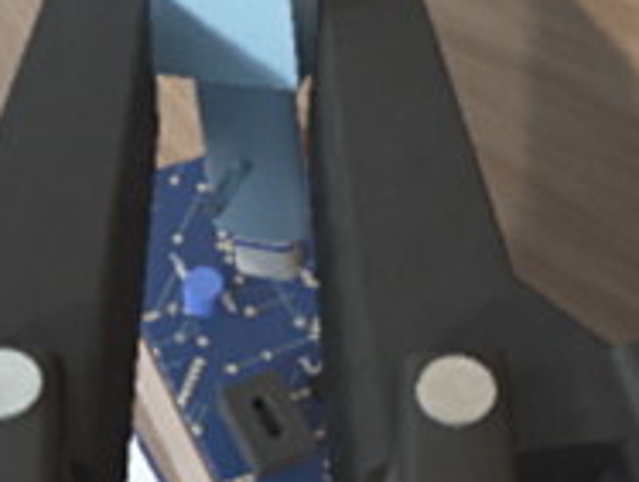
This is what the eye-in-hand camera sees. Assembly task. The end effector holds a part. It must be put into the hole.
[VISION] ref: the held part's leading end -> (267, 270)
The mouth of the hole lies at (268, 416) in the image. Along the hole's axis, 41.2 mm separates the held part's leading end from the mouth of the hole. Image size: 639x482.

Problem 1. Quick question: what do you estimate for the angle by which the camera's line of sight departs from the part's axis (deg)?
51 degrees
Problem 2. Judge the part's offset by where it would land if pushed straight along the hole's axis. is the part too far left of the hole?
yes
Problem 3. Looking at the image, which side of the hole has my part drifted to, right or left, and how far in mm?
Left, 4 mm
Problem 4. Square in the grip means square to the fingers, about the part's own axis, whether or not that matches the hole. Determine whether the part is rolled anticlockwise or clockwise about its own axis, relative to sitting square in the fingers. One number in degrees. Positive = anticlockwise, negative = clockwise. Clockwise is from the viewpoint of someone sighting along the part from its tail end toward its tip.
-23
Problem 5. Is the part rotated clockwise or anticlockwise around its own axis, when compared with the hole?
Anticlockwise
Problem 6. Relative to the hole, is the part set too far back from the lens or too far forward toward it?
Too far back from the lens, 2 mm.
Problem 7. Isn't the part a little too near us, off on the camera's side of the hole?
No
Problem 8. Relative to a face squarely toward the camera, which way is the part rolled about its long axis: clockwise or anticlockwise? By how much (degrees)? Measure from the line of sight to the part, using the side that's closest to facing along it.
Clockwise, 26 degrees
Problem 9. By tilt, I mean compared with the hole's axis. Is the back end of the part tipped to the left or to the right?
left
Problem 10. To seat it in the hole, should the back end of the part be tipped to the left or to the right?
right
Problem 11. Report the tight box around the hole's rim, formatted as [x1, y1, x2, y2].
[252, 395, 284, 438]
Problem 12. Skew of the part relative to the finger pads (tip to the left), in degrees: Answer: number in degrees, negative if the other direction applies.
-7
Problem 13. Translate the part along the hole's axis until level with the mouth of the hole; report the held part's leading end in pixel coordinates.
(242, 401)
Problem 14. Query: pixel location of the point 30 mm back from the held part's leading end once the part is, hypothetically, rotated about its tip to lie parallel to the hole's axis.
(297, 104)
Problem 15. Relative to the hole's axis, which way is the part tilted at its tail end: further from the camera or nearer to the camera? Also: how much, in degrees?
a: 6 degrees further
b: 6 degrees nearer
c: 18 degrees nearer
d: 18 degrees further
d
